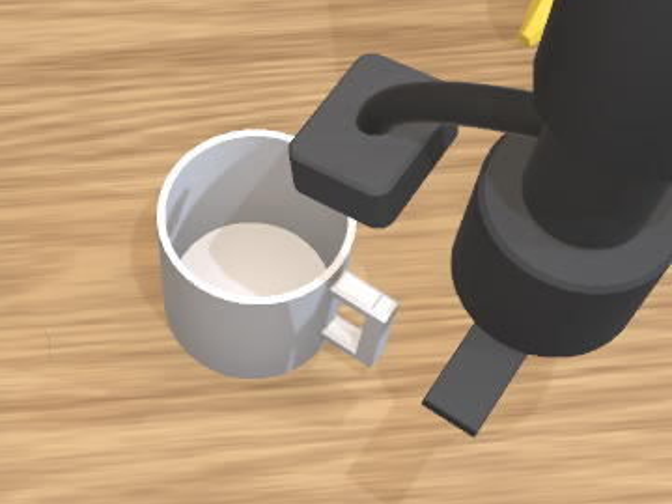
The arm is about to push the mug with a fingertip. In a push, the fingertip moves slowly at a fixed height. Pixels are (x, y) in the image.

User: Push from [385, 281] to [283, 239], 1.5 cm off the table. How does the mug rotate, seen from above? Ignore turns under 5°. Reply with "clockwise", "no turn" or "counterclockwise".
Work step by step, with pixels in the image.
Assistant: In the image, it goes mostly left.
The center of mass is at [263, 271]. Projected to the push's height, it's at [261, 290].
The push's line passes above the center of mass.
Pushing left, above the center of mass, turns it counterclockwise.
Answer: counterclockwise
